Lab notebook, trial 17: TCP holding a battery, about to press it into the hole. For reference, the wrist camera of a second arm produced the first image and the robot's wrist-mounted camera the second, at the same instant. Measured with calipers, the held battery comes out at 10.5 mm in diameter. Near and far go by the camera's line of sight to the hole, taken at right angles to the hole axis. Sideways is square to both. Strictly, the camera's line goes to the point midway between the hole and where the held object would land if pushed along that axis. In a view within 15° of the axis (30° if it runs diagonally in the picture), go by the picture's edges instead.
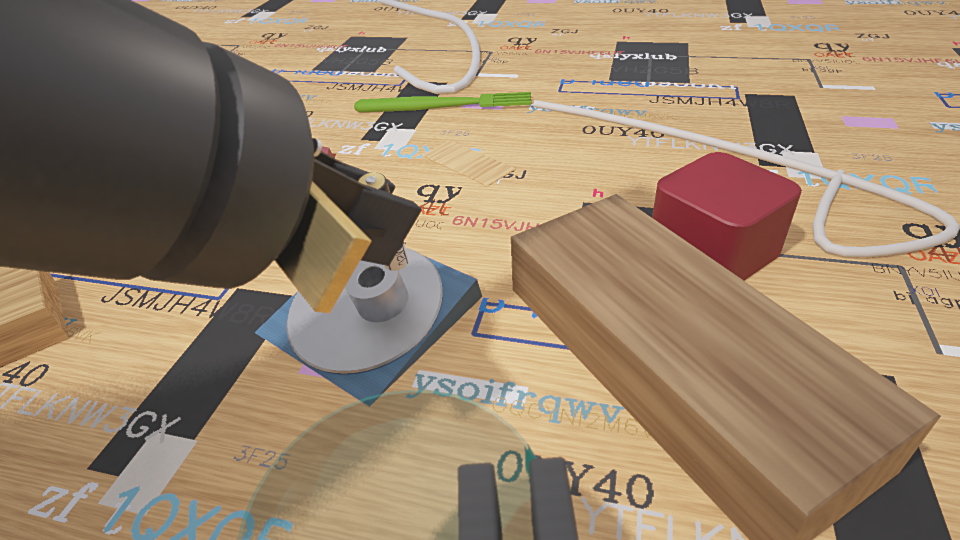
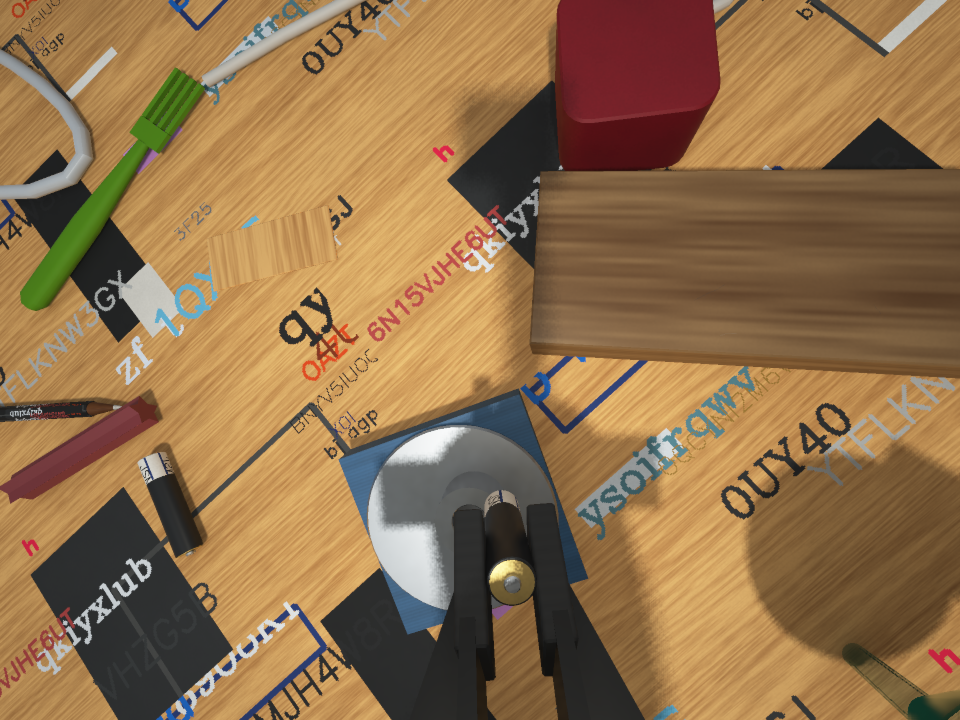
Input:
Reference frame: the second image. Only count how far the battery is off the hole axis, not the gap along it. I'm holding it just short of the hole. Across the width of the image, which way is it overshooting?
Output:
To the right.
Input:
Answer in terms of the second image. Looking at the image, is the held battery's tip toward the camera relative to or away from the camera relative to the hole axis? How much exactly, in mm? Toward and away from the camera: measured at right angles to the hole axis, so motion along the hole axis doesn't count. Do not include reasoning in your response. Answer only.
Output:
toward, 12.1 mm
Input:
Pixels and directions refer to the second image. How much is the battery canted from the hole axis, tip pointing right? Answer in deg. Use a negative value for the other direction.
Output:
-5
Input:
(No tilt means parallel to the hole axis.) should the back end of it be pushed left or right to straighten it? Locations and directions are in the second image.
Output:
left
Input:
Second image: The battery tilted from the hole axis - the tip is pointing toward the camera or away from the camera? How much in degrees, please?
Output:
away, 3 deg
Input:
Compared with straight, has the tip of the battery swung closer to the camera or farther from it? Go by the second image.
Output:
farther
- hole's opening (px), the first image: (371, 276)
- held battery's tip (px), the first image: (396, 261)
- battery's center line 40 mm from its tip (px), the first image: (373, 190)
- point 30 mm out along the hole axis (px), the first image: (347, 227)
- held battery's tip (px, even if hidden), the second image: (501, 506)
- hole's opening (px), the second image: (469, 522)
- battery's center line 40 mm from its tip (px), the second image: (510, 572)
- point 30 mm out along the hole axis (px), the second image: (457, 571)
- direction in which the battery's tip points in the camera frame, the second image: [0.00, -0.03, 1.00]
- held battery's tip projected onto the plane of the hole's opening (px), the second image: (502, 493)
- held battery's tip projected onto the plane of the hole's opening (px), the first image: (403, 278)
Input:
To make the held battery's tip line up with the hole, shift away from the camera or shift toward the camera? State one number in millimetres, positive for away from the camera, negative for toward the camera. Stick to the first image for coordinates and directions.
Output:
9.1
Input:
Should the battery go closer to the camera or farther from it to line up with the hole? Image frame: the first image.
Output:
Farther
